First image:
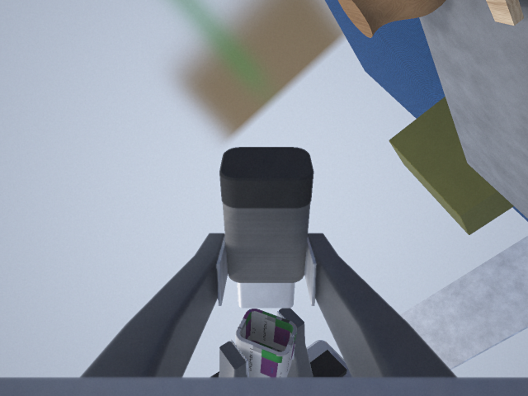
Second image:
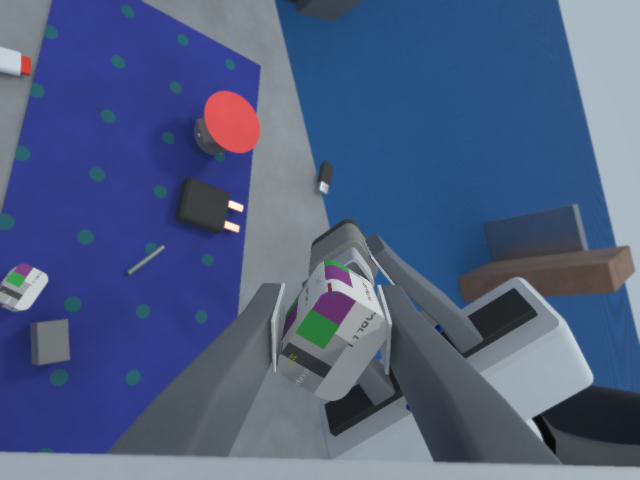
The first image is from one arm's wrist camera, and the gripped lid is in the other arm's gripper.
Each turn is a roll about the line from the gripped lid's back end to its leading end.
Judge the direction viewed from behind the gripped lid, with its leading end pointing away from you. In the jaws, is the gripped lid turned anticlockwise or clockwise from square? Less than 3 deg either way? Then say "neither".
Clockwise
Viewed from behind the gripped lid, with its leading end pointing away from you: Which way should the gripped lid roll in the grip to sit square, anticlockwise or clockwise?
Anticlockwise
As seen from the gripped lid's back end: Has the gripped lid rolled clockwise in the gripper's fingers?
Yes
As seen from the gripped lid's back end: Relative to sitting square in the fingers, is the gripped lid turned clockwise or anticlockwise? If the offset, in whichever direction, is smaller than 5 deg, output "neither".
Clockwise
